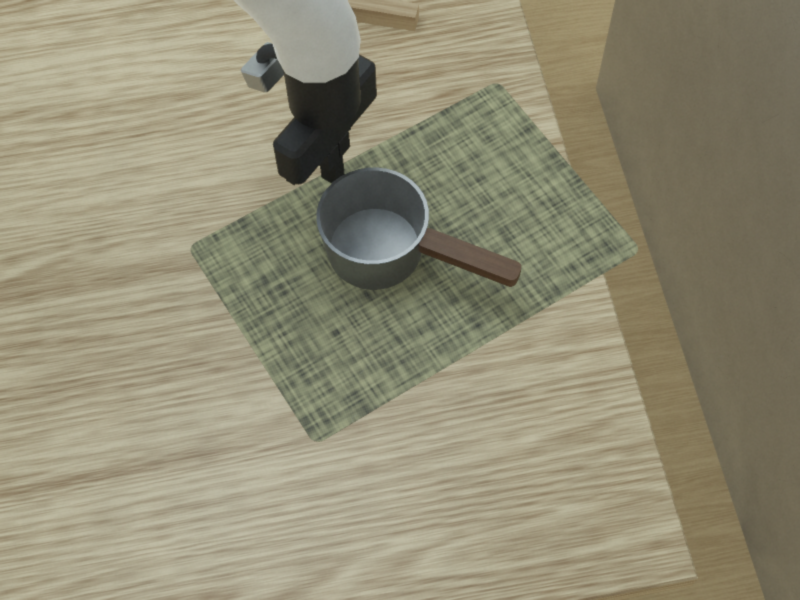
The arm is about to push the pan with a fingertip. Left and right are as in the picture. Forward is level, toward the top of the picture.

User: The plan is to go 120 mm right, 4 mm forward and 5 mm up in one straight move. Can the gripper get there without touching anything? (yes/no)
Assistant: no
